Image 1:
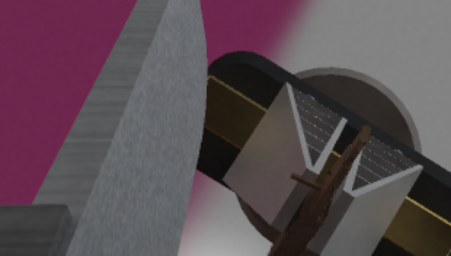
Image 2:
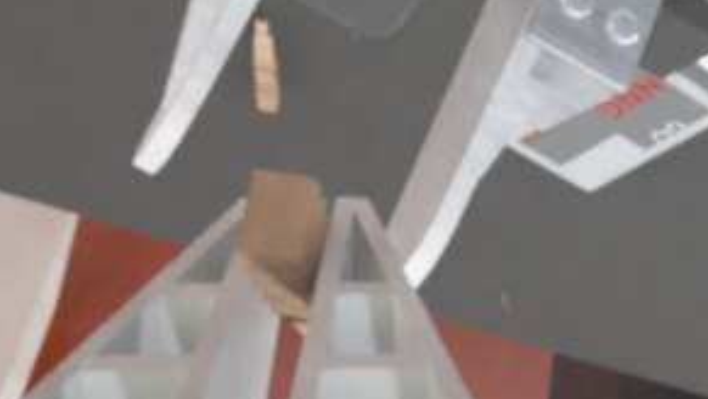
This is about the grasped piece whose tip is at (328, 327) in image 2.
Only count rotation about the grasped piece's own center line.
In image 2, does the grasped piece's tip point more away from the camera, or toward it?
away
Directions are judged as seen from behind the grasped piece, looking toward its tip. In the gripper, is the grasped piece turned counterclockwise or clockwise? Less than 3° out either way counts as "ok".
clockwise
